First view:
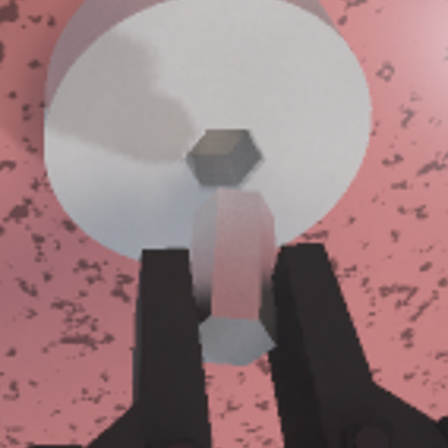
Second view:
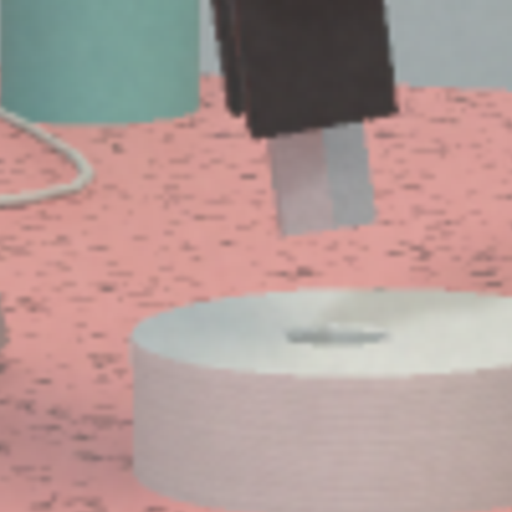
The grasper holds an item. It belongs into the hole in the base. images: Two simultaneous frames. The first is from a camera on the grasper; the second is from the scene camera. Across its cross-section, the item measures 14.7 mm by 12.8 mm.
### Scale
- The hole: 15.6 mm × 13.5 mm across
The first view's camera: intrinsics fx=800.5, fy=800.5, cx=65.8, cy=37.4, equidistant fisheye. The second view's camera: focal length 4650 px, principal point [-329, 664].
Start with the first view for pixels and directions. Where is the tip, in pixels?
[234, 215]
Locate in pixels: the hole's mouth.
[223, 160]
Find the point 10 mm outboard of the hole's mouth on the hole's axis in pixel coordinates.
[232, 192]
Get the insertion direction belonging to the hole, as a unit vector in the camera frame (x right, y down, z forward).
[0.00, -0.46, 0.89]
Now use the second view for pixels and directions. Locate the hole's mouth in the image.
[338, 334]
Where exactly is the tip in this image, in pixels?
[328, 230]
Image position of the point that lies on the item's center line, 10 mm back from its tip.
[318, 158]
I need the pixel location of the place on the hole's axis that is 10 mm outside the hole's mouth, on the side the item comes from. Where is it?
[338, 264]
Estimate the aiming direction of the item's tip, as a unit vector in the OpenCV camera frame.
[0.15, 0.99, 0.08]
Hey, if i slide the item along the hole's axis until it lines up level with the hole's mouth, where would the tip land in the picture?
[328, 334]
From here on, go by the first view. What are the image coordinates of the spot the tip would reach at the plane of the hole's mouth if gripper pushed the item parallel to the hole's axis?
[221, 166]
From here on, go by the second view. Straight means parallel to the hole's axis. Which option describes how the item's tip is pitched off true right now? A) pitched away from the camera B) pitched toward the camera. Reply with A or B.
B
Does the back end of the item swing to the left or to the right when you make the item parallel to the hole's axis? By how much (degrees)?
right, 8 degrees
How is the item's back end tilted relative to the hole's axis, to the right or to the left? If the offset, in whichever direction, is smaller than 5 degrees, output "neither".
left
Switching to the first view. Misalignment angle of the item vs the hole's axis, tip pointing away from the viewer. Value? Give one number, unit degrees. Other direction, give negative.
-3
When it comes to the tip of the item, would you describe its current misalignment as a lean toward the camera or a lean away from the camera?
Toward
